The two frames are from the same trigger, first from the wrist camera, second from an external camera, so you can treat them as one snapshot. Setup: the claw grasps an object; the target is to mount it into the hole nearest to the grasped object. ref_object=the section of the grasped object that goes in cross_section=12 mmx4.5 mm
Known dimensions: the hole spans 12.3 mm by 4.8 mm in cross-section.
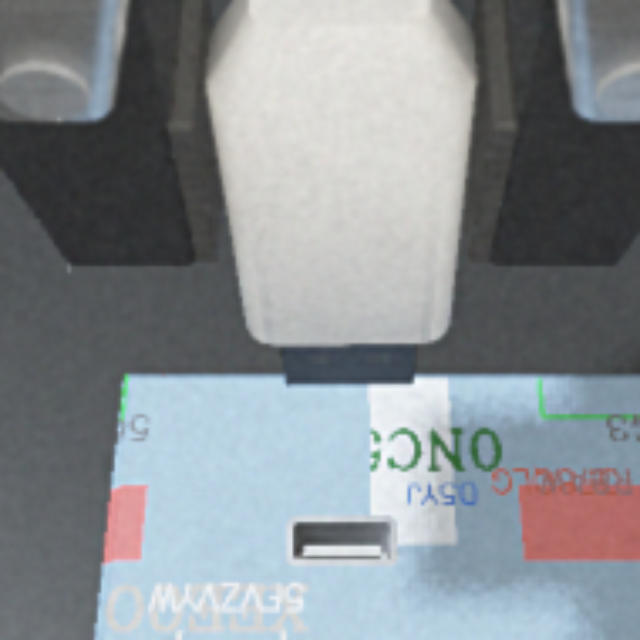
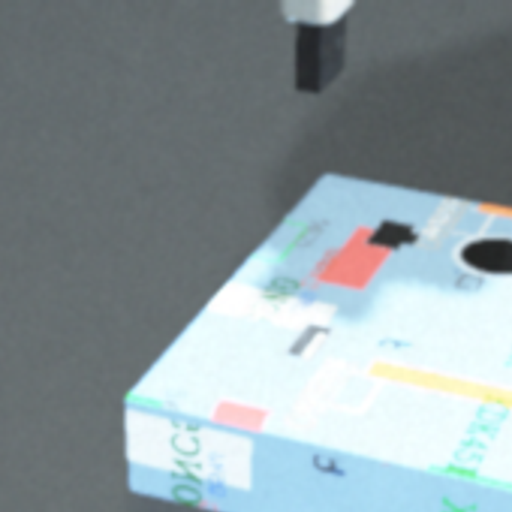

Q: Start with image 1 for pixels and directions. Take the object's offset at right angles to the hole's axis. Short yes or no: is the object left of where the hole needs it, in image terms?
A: No
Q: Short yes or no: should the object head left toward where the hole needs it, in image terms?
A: Yes
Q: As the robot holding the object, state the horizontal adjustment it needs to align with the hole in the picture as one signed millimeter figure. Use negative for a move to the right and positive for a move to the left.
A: +0.7 mm
